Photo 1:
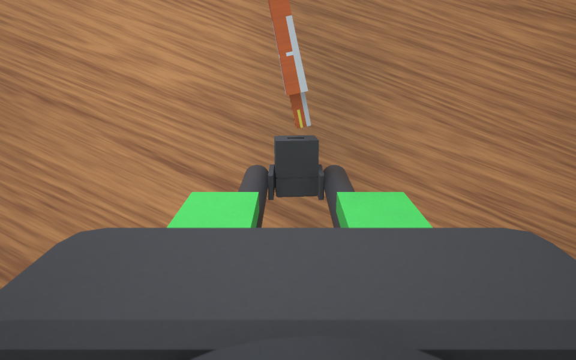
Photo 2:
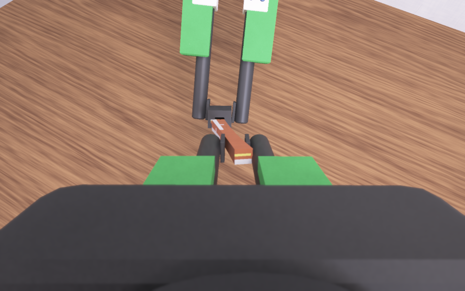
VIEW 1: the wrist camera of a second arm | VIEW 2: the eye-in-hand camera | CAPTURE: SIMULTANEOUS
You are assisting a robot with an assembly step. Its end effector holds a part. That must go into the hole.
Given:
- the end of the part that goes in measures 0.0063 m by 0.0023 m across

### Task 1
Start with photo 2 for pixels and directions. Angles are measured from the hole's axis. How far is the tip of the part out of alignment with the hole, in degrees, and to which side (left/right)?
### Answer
12 degrees, left

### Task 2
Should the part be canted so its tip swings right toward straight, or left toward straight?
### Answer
Right

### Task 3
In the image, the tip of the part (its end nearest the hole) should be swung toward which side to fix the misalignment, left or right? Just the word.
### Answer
right

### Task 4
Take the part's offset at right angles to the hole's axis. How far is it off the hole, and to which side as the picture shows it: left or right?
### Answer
3.3 mm to the left

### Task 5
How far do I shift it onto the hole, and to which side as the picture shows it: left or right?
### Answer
3.3 mm to the right

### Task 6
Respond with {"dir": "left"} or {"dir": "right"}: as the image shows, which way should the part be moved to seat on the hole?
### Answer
{"dir": "right"}
